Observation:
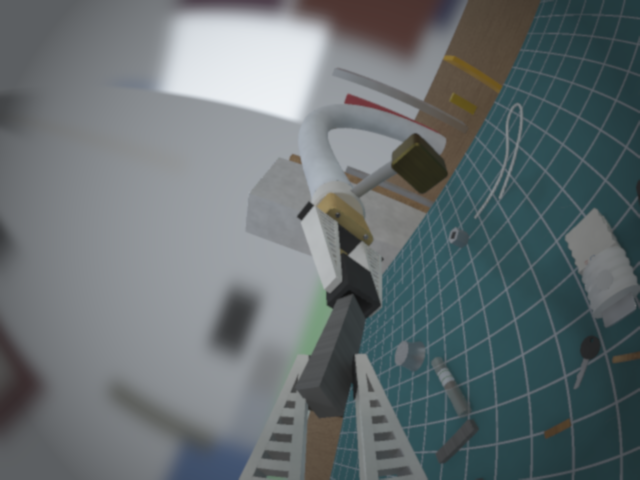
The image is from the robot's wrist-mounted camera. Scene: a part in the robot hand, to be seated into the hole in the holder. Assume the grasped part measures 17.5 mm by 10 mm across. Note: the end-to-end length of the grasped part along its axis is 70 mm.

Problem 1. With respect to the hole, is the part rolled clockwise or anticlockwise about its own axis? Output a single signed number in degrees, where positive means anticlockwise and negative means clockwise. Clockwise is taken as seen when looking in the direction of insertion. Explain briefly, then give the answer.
Across its tip, its midline runs from (345, 311) to (358, 306)
Matched to the hole, that would run from (346, 313) to (357, 304)
So it's rolled about 22° clockwise
=> -22
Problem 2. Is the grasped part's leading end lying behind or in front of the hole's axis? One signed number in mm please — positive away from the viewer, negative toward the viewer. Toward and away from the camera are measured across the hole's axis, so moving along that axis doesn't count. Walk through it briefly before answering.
Tip at (351, 309), hole at (354, 305)
Gap along the axis ≈ 5.3 mm
Pushed straight in, it lands at (350, 303)
Its miss has a component of 2.7 px toward the viewer
Scale that way ≈ 1.29 px/mm
Offset = 2.7 / 1.29 = 2.1 mm
=> -2.1
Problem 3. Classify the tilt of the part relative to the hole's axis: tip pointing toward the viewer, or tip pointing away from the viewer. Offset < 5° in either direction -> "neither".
away
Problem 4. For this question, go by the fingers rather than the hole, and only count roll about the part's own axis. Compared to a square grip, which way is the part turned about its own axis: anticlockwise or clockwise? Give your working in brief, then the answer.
Across its tip, its midline runs from (345, 311) to (358, 306)
Square in the fingers, that would run from (344, 308) to (359, 309)
So it's rolled about 27° anticlockwise
=> anticlockwise
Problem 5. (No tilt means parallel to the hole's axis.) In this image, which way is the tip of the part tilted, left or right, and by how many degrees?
Right, 13 degrees
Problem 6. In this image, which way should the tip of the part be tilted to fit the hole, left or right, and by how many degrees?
Left, 13 degrees
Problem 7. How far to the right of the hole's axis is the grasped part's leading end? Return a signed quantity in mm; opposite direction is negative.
-1.8
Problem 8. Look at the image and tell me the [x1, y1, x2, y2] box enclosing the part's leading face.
[338, 294, 364, 322]
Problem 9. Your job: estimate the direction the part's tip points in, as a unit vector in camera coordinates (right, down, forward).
[0.26, -0.23, 0.94]
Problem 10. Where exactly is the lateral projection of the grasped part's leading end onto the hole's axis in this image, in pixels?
(355, 311)
